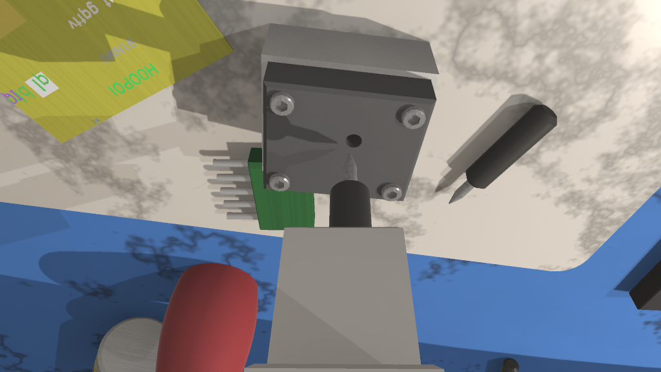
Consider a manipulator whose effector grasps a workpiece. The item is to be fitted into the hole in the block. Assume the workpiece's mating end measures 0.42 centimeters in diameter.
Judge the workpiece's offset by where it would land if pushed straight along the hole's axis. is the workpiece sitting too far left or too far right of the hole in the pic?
too far left
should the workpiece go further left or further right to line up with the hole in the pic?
further right
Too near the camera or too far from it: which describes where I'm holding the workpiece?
Too far from it.
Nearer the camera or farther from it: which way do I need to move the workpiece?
Nearer the camera.
